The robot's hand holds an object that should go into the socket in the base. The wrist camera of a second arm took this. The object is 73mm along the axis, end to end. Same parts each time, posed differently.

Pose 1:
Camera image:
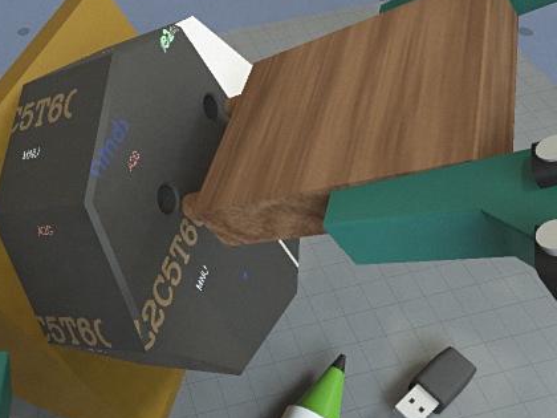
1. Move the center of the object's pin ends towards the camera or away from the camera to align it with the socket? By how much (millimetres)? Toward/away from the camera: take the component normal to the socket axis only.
towards, 1.9 mm
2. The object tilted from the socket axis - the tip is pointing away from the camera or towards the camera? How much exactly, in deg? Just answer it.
away, 5 degrees
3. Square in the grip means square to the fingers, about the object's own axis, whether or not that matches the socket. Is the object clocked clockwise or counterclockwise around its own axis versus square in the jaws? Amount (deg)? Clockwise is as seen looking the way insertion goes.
counterclockwise, 2 degrees
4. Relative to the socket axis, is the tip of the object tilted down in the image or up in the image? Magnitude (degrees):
down, 4 degrees
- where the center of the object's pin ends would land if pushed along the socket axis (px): [197, 157]

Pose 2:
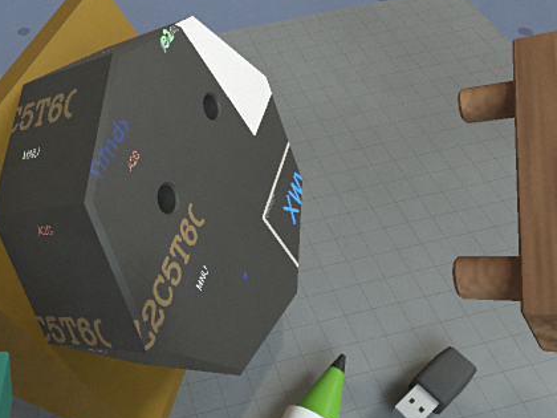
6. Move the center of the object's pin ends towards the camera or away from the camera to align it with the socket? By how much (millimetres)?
away, 17.2 mm
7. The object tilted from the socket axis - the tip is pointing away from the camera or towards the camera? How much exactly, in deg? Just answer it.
towards, 2 degrees
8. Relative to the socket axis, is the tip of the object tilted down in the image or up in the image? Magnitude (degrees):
up, 2 degrees
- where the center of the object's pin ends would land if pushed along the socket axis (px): [160, 214]
